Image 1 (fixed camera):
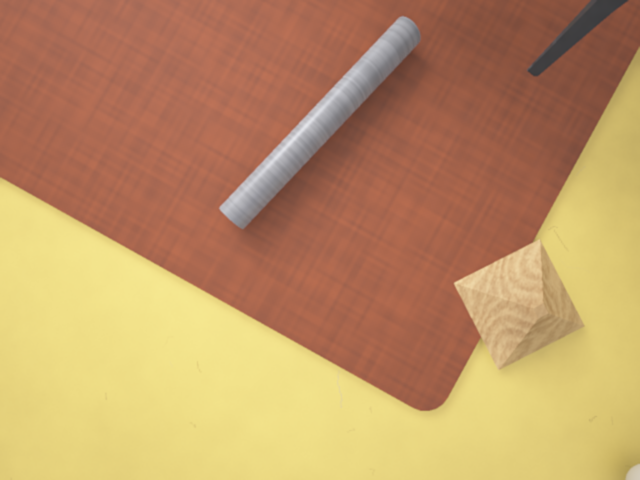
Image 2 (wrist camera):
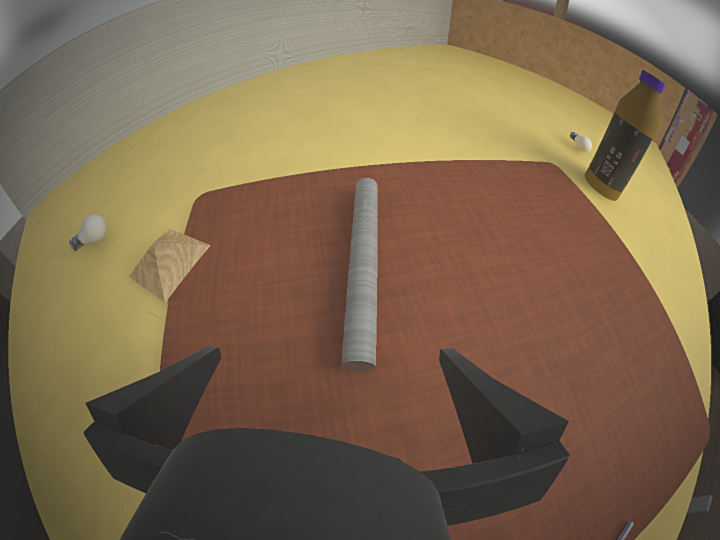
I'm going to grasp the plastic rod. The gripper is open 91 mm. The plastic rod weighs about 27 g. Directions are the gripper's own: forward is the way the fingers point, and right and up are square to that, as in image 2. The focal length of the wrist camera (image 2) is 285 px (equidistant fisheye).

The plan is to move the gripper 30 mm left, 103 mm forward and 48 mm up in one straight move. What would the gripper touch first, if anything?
The plastic rod
